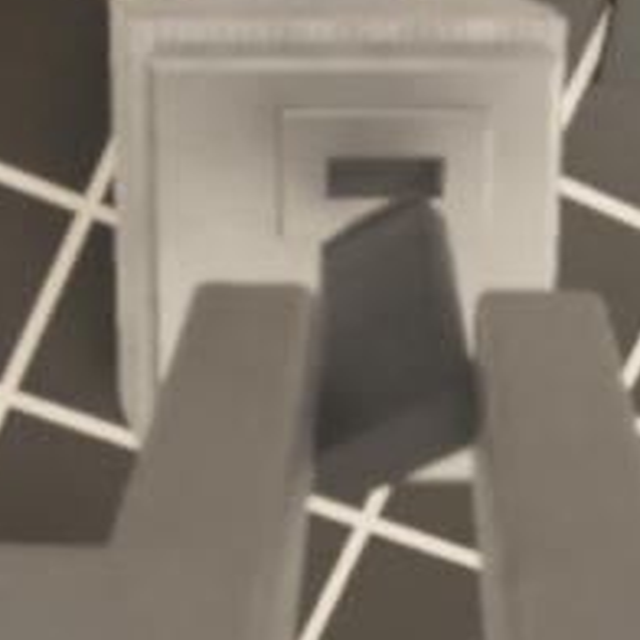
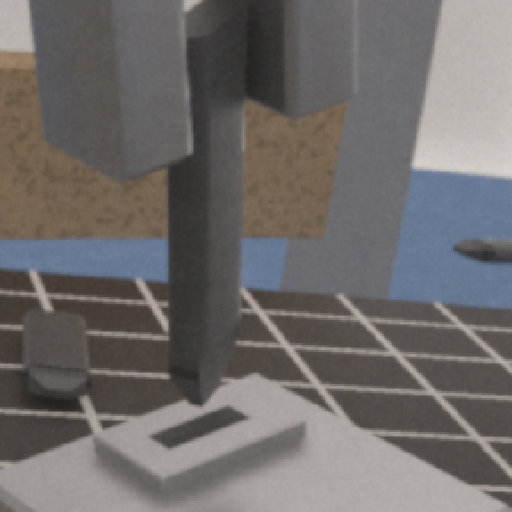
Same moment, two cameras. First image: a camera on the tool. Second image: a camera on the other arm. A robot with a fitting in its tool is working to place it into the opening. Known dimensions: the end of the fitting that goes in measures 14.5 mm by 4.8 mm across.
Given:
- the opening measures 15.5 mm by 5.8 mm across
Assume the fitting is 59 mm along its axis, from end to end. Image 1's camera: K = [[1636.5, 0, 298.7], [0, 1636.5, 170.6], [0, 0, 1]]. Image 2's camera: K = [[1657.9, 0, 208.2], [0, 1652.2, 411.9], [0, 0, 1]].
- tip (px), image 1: (380, 214)
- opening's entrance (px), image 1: (385, 177)
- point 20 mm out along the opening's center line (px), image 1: (395, 218)
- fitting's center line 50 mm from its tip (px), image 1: (393, 404)
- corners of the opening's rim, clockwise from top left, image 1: (325, 156), (445, 156), (444, 199), (325, 199)
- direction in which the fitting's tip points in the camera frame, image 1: [0.02, -0.35, 0.94]
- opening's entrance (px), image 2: (199, 426)
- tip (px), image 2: (204, 395)
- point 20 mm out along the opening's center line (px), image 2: (193, 306)
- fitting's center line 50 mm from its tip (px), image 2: (206, 79)
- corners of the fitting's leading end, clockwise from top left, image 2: (206, 383), (219, 386), (202, 407), (189, 404)
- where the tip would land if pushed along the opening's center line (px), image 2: (206, 435)
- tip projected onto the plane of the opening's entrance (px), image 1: (377, 200)

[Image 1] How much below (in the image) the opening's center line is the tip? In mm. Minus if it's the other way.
+3

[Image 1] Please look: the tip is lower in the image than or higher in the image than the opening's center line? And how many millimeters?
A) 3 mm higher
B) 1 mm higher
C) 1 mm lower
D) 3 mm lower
D

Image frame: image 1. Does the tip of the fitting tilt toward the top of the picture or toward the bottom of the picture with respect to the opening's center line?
up

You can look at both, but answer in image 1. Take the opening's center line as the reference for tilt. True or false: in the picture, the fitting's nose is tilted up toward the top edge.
True

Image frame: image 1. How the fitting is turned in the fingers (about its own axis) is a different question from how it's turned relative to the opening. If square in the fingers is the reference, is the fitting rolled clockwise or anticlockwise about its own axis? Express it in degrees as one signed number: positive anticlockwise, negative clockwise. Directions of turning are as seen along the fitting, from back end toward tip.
+29

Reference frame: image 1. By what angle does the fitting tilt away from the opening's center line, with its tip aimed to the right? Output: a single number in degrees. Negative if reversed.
+2

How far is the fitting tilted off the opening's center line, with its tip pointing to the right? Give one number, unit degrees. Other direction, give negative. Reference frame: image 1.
+2

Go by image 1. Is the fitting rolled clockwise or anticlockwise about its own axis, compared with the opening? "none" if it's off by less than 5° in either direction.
anticlockwise
